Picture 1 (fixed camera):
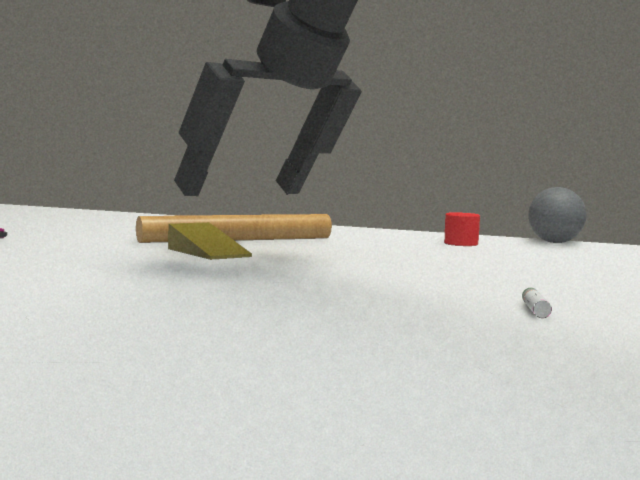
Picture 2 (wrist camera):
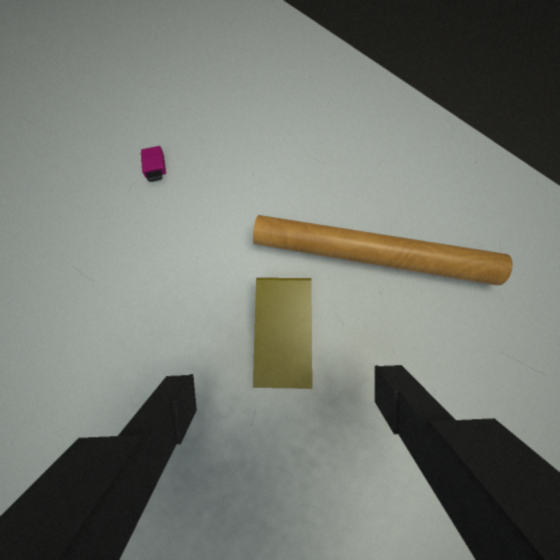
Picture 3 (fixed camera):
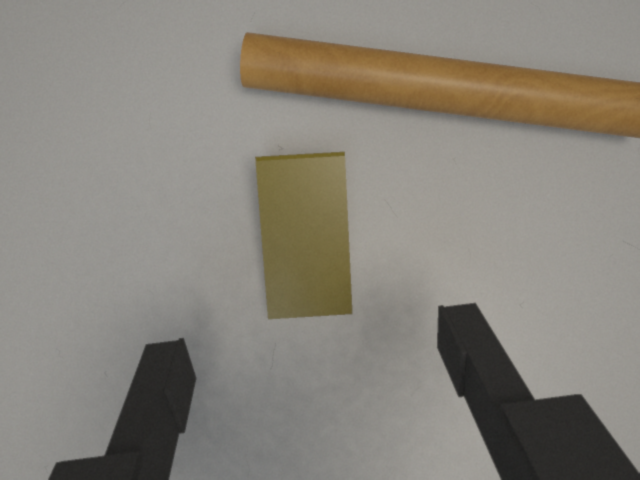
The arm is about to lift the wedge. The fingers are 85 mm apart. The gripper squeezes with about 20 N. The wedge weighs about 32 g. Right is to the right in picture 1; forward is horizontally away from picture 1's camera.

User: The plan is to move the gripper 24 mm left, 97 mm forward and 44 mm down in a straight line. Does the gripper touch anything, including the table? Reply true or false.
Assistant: true
